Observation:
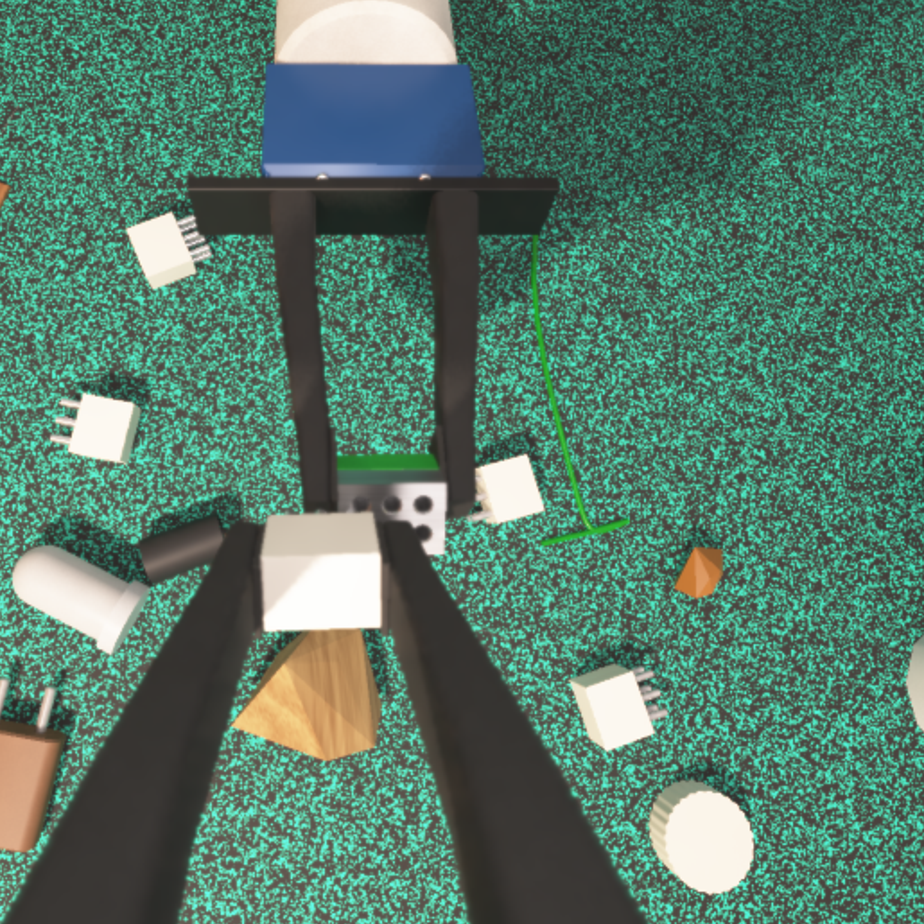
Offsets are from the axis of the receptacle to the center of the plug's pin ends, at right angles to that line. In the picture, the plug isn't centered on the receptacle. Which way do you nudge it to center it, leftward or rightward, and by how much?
Rightward, 18.3 mm
